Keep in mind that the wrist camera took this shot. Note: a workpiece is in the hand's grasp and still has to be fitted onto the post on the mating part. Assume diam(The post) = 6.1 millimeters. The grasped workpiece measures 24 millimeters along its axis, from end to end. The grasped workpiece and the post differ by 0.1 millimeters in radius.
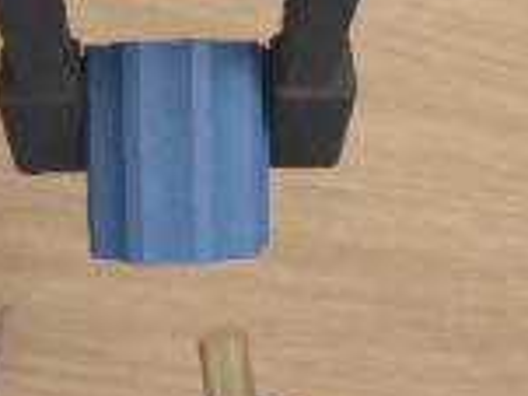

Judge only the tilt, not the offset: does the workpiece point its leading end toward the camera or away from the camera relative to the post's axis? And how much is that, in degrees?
toward, 1 degree
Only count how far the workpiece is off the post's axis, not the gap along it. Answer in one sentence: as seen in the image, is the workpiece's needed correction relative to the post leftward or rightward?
Its needed correction is rightward.
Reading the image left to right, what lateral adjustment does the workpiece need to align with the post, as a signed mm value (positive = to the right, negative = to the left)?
+3.8 mm
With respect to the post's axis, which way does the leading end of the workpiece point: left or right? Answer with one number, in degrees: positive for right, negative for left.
-6
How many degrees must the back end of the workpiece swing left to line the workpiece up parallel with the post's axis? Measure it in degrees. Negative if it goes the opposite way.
6
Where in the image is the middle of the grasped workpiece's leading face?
(178, 249)
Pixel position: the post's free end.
(222, 334)
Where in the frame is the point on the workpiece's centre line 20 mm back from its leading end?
(174, 76)
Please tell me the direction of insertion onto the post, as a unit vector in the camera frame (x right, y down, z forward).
[0.12, 0.98, 0.16]
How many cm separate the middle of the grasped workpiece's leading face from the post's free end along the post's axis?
1.09 cm
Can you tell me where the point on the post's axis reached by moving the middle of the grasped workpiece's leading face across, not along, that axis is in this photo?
(210, 245)
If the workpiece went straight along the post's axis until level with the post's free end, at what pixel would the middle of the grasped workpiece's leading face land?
(190, 338)
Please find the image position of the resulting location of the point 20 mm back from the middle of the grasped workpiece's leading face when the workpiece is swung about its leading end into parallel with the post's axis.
(156, 77)
